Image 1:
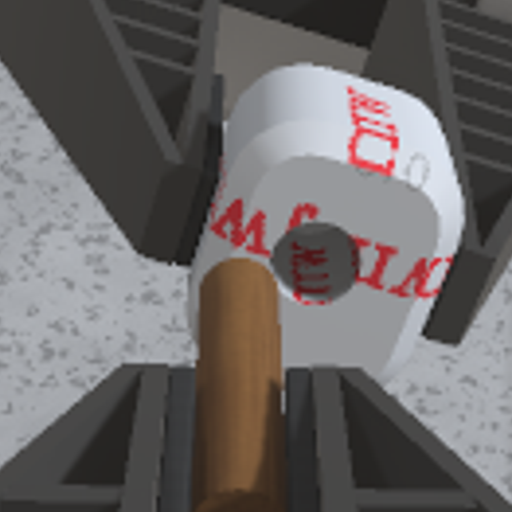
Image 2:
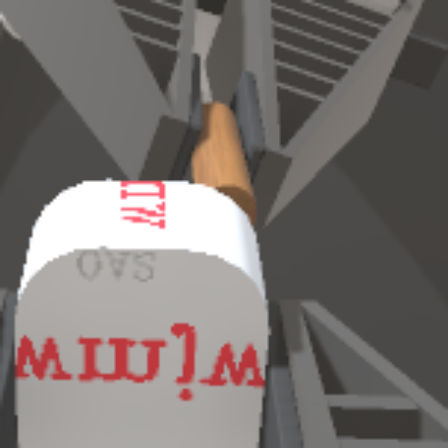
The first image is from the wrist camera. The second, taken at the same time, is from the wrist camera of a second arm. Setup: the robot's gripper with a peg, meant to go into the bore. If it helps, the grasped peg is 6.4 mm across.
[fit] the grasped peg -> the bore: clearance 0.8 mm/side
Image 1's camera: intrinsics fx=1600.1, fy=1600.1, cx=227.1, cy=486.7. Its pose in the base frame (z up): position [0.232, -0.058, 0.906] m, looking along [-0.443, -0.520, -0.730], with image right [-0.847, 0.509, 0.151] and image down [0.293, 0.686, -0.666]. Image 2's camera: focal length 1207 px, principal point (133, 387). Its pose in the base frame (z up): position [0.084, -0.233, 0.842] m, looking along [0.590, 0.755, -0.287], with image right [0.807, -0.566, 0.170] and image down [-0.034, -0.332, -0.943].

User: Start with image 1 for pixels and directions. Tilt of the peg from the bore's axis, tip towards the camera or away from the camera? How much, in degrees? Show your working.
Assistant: If it were straight, the peg would be seen about 26° from end-on
It's seen about 28° from end-on
Its rear end leans 28 - 26 = 2° away from the camera, so its tip points towards the camera
Answer: 2 degrees towards
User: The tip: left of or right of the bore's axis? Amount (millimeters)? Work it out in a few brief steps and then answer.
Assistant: Tip at (238, 293), bore at (315, 263)
Gap along the axis ≈ 14.5 mm
Pushed straight in, it lands at (239, 219)
Its miss has a component of 74.1 px left
Scale that way ≈ 11.39 px/mm
Offset = 74.1 / 11.39 = 6.5 mm
Answer: 6.5 mm left
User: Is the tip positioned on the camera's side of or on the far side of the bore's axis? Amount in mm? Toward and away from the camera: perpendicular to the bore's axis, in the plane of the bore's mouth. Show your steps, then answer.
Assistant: Image 1: tip at (238, 293), bore at (315, 263)
Image 2: tip at (227, 213), bore at (154, 288)
Let g be the gap along the axis, d the offset away from image 1's camera, and s the offset to the right in image 1
s ≈ -6.5 mm
In image 1 it looks 1.8 mm out along the axis: 0.43 g + 0.9 d + 0.05 s = 1.8
In image 2 it looks 8.1 mm out along the axis: 0.45 g - 0.83 d + 0.33 s = 8.1
Solving: g = 14.4 mm, d = -4.5 mm
Answer: 4.5 mm to the camera's side
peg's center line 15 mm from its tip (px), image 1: (239, 393)
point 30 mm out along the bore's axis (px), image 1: (330, 439)
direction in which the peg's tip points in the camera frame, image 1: [0.00, -0.58, 0.82]
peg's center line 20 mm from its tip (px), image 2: (216, 153)
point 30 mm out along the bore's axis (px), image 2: (156, 175)
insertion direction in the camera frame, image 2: [-0.02, 0.52, -0.85]
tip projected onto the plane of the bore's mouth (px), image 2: (234, 272)
